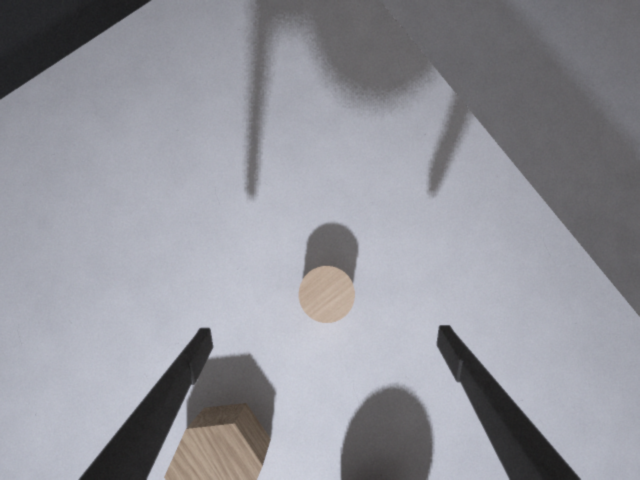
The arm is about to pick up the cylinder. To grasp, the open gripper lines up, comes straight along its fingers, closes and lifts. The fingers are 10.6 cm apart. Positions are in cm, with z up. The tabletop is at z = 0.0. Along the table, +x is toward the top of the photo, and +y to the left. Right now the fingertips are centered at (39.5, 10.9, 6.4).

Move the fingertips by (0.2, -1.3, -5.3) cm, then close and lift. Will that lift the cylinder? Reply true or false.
false
